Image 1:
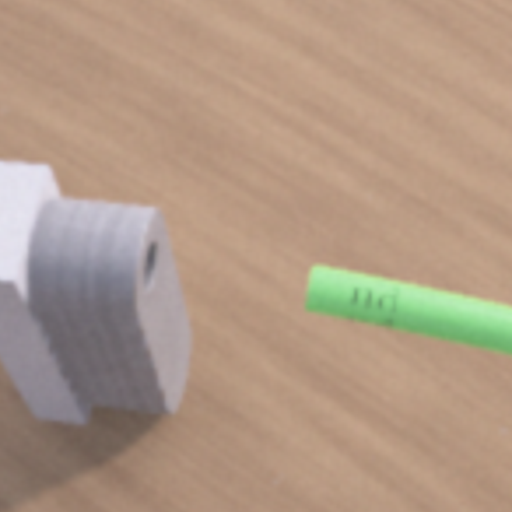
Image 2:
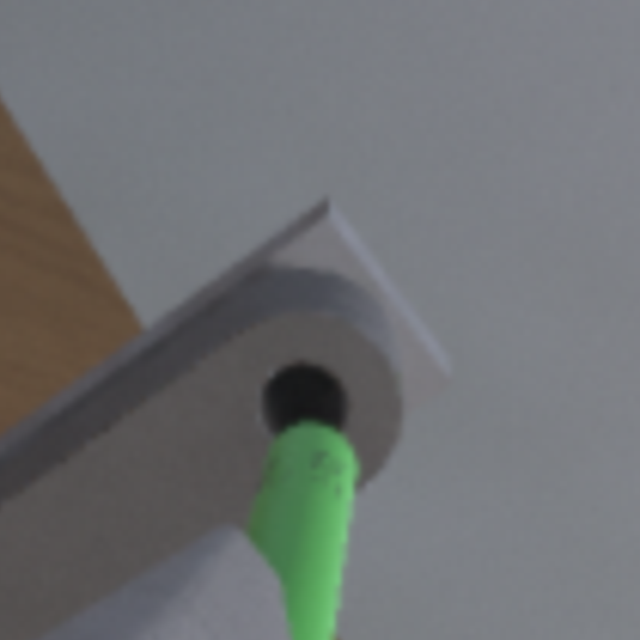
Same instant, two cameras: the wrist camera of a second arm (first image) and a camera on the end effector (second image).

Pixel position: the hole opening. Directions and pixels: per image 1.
(150,267)
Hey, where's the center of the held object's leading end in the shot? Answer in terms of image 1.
(310,288)
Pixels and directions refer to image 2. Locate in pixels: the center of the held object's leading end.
(310,467)
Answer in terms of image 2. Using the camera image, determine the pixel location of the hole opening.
(301,406)
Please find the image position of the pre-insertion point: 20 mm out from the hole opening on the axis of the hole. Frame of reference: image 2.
(298,462)
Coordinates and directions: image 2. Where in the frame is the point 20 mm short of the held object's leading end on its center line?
(295,538)
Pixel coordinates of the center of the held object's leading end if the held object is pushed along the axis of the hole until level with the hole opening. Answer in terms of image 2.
(314,382)
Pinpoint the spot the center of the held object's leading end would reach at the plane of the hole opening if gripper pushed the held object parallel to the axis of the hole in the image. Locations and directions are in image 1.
(147,266)
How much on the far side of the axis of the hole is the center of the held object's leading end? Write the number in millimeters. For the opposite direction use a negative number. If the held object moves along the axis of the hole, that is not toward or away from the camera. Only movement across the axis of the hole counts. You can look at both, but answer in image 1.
-3.0
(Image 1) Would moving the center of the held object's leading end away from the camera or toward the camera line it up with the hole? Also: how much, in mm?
3.0 mm away
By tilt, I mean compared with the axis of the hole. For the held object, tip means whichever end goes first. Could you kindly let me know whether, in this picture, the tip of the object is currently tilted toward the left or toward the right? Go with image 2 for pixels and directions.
The tip is tilted toward the right.
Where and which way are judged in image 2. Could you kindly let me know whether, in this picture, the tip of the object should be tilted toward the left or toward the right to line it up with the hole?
The tip should be tilted toward the left.
